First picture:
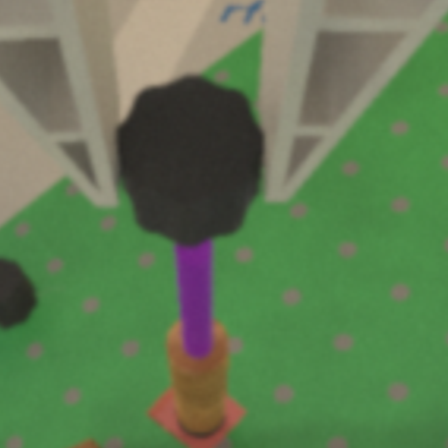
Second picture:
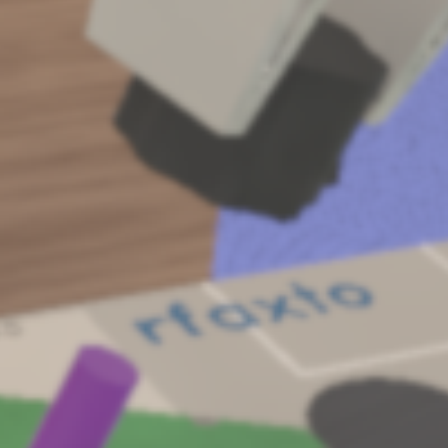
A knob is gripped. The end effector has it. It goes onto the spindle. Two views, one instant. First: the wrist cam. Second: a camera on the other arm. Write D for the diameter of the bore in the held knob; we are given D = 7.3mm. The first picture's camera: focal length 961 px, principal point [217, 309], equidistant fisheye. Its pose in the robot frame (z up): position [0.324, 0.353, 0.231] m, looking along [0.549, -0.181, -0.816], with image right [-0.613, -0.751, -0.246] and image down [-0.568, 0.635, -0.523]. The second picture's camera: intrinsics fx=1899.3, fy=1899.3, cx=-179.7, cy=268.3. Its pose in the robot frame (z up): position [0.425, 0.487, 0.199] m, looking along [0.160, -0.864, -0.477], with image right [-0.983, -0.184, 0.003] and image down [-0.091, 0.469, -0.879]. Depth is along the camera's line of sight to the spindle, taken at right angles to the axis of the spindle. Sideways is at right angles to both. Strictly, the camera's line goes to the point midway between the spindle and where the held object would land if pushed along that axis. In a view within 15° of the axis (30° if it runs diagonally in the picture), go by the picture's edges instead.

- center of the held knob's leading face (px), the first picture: [191, 185]
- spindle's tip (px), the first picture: [193, 247]
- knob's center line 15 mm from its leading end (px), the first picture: [190, 137]
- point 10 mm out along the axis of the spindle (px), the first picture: [192, 224]
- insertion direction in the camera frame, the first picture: [-0.01, 0.33, 0.94]
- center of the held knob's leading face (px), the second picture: [211, 163]
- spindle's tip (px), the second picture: [108, 364]
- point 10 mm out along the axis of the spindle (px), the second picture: [150, 284]
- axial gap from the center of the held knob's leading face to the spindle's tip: 24.2 mm
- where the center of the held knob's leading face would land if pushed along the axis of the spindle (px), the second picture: [108, 364]
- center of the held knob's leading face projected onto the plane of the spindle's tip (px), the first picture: [193, 247]

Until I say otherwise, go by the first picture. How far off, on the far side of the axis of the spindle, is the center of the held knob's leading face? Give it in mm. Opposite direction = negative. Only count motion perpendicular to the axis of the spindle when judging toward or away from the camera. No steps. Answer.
+0.1
